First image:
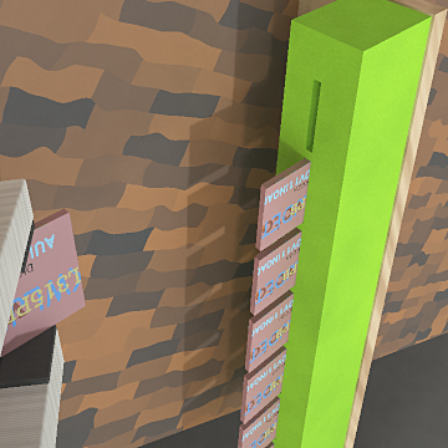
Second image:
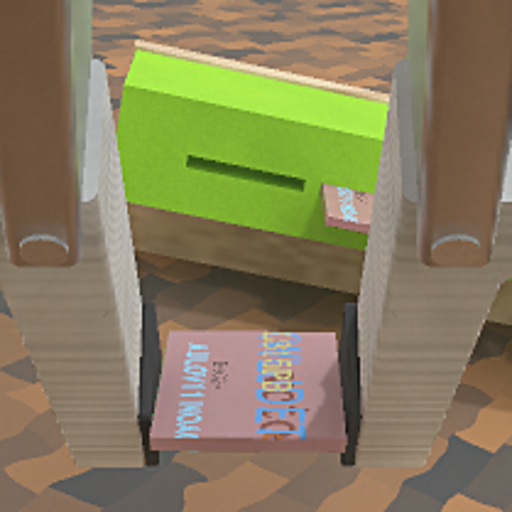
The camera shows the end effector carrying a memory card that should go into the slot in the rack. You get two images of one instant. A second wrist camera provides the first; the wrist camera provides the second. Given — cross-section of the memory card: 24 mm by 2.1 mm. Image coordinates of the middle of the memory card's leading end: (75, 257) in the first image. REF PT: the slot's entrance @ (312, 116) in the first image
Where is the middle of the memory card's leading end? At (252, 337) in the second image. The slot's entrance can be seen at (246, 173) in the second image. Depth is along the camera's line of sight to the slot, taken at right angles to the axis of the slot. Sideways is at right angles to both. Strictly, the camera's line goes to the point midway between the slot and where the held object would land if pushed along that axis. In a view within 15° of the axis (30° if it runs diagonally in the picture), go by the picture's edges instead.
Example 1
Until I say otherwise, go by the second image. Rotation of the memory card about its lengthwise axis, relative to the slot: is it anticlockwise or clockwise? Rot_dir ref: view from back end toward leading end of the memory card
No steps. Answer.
anticlockwise
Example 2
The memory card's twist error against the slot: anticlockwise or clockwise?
The twist error is anticlockwise.
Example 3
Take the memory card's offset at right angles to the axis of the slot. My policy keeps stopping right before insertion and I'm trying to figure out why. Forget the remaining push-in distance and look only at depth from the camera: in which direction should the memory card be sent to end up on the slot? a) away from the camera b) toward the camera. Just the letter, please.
a
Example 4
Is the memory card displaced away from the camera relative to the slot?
No
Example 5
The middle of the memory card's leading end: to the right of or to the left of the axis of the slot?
right
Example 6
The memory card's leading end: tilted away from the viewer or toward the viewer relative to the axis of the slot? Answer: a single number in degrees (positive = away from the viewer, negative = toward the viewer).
0
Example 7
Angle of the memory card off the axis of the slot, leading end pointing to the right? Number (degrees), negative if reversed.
1
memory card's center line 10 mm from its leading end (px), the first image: (36, 279)
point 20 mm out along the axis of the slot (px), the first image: (265, 143)
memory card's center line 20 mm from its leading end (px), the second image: (249, 400)
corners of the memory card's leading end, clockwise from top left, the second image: (169, 330), (335, 331), (334, 345), (169, 343)
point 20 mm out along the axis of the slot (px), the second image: (245, 204)
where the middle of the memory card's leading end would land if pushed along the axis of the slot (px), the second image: (251, 170)
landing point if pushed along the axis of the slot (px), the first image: (314, 120)
